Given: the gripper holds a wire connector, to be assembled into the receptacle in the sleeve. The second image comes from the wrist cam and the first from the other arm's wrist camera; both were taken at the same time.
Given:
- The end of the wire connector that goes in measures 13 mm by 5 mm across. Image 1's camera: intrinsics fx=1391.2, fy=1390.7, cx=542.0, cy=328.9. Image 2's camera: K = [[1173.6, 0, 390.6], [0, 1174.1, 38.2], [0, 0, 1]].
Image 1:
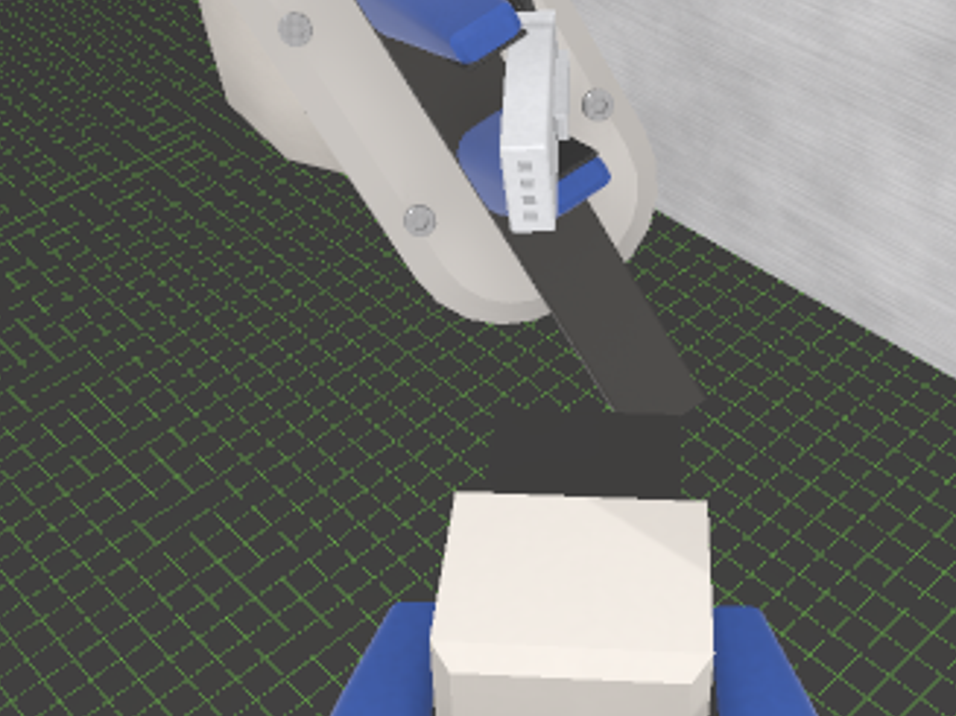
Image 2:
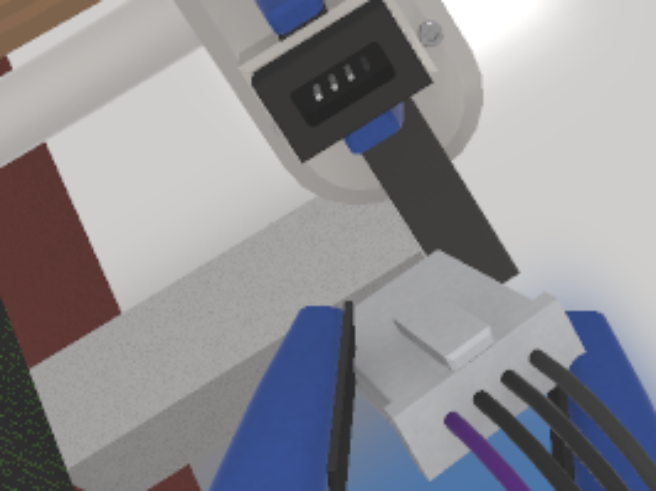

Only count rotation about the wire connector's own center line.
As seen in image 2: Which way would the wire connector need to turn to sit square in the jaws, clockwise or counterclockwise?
clockwise

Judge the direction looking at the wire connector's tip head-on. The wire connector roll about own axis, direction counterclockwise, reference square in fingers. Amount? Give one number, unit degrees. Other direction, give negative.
-30

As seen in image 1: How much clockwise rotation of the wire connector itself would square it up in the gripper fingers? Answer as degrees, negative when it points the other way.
-30

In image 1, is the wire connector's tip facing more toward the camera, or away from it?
toward
